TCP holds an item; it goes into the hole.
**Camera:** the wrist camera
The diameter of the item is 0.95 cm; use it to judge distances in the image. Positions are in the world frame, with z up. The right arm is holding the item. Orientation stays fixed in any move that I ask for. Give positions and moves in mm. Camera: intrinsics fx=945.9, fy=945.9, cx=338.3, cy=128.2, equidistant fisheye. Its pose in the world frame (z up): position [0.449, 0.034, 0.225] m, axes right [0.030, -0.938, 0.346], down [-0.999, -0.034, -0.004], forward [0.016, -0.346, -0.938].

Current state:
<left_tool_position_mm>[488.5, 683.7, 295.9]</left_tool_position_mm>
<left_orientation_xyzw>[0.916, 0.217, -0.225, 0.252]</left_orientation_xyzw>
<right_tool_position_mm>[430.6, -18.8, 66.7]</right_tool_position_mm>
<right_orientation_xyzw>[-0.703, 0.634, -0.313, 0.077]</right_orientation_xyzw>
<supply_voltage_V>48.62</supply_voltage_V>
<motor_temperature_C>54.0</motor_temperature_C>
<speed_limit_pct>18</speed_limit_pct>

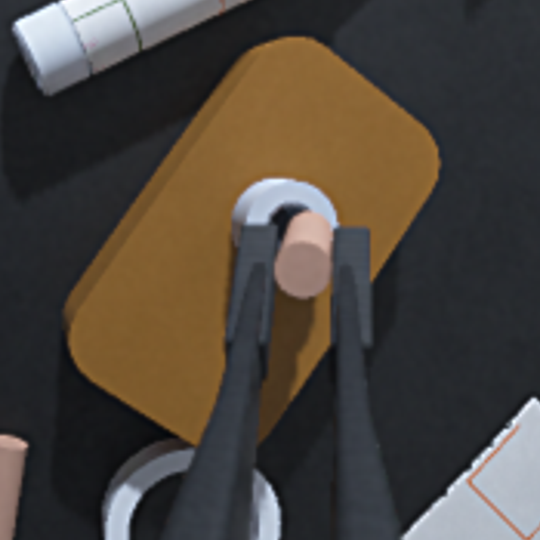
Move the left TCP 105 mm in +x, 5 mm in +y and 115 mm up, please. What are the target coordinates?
[593.5, 688.7, 410.9]

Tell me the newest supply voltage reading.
48.62 V

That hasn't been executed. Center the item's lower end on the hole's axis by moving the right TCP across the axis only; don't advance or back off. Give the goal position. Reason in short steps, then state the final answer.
Now at [430.6, -18.8, 66.7]
Move by [0.5, 2.7, 0.0]
x: 430.6 + 0.5 = 431.1
y: -18.8 + 2.7 = -16.1
z: 66.7 + 0.0 = 66.7
So: [431.1, -16.1, 66.7]
